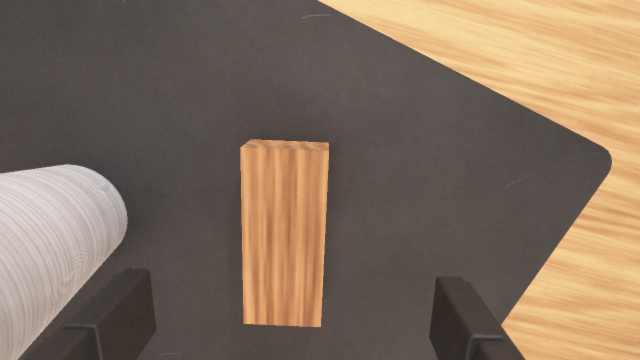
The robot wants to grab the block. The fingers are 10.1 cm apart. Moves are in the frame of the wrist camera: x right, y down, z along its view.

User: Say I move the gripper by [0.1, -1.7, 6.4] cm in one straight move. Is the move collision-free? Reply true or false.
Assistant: true

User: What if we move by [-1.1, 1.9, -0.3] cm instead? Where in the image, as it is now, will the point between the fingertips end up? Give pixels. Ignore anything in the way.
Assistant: [259, 359]

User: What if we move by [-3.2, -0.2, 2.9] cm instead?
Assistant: [225, 277]

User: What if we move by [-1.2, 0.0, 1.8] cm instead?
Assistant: [266, 289]

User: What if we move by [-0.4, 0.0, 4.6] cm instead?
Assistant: [292, 271]
